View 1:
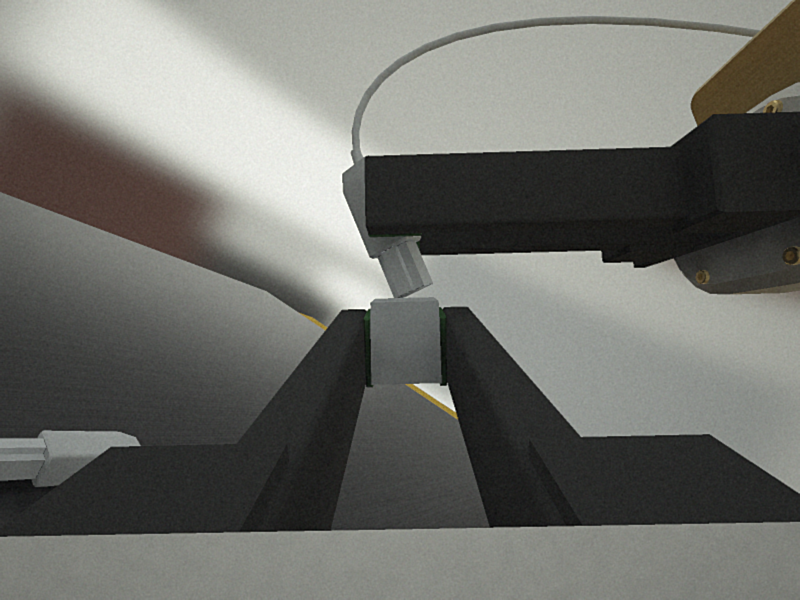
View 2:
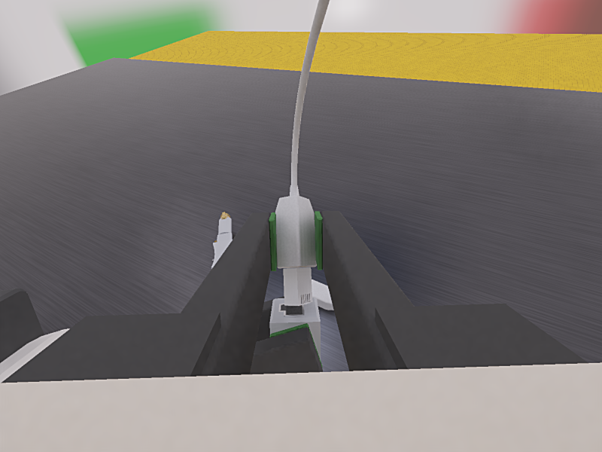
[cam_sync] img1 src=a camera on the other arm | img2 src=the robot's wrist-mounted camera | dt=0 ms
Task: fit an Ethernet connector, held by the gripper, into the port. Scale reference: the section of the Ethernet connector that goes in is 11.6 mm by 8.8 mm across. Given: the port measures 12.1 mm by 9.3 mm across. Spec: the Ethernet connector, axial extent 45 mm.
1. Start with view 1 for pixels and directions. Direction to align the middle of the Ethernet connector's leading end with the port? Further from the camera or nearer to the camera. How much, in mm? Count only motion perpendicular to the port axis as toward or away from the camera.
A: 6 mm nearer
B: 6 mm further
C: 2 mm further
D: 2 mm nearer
D

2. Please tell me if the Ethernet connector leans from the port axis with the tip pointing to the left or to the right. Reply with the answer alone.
Right

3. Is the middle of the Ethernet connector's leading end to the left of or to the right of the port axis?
Right

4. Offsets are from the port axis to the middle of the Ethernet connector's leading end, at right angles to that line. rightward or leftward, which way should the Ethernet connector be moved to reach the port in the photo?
leftward

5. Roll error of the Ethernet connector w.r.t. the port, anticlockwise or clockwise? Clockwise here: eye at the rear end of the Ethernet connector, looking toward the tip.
Clockwise
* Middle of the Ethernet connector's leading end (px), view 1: (414, 291)
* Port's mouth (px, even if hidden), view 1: (404, 301)
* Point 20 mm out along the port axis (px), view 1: (403, 238)
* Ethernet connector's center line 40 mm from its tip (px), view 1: (366, 179)
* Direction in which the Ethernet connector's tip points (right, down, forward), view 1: [0.38, 0.92, -0.09]
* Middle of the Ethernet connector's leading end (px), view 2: (298, 304)
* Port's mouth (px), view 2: (294, 307)
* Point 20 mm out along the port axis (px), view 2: (292, 263)
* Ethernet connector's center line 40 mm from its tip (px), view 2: (294, 209)
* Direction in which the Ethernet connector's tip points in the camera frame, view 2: [0.04, 0.99, -0.13]
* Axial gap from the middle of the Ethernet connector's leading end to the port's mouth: 3 mm
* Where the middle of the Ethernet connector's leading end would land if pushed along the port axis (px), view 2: (299, 310)
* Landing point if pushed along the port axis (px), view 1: (414, 301)

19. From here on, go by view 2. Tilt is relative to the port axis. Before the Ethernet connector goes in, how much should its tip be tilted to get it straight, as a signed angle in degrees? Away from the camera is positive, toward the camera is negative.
+21.2°
